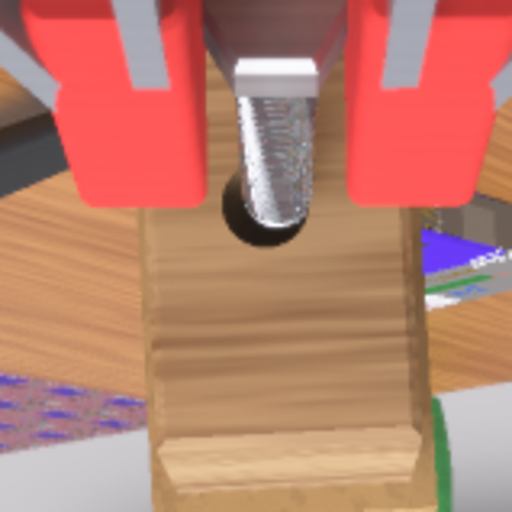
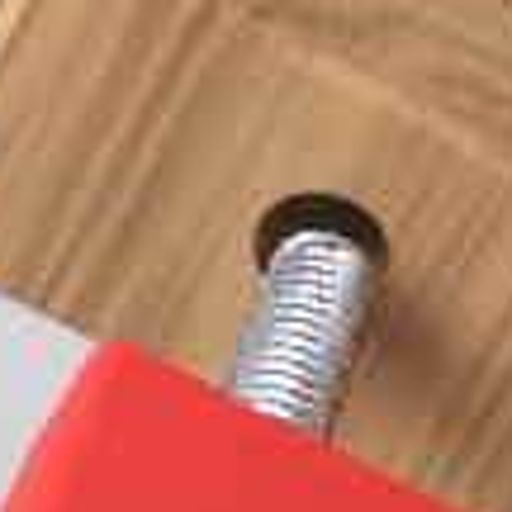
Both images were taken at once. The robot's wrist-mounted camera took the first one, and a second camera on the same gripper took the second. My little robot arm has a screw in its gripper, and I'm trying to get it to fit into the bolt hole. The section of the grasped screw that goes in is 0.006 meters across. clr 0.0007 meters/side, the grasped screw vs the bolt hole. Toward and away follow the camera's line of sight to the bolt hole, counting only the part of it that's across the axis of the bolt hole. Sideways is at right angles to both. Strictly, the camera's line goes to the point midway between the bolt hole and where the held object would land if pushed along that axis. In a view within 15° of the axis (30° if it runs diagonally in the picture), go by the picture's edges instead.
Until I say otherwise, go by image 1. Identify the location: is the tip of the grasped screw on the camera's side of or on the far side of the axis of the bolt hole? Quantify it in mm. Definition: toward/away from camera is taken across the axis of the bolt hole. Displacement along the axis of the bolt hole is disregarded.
Far side, 0.7 mm
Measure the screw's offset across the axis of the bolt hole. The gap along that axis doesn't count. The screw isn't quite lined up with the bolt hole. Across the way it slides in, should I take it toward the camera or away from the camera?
toward
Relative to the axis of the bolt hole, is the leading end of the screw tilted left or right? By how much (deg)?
Left, 1 deg
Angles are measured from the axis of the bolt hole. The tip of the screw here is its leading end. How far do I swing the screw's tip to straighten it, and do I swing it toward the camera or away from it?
2°, away from the camera
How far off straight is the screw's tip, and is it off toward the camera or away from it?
2°, toward the camera
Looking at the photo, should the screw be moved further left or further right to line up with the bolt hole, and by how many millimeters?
Further left, 1.1 mm
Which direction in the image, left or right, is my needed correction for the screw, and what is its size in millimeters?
Left, 1.1 mm
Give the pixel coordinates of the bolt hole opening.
(265, 204)
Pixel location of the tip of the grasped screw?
(277, 194)
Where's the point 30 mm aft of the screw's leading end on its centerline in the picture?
(275, 60)
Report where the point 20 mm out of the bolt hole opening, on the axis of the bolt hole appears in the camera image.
(258, 131)
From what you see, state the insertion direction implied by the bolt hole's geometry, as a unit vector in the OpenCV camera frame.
[-0.02, 0.03, 1.00]
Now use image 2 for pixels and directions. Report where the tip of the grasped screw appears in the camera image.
(324, 275)
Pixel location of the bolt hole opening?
(321, 252)
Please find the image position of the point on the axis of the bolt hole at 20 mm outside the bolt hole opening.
(233, 463)
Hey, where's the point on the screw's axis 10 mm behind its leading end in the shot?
(287, 382)
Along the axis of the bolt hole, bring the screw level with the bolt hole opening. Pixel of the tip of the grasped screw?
(325, 273)
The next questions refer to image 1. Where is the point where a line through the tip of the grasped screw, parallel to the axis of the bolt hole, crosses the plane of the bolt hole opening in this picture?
(277, 194)
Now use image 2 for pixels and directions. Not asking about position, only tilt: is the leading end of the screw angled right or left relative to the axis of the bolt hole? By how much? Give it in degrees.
Left, 2 deg
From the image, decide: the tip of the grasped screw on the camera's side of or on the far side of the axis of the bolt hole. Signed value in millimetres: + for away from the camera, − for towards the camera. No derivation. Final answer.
1.2
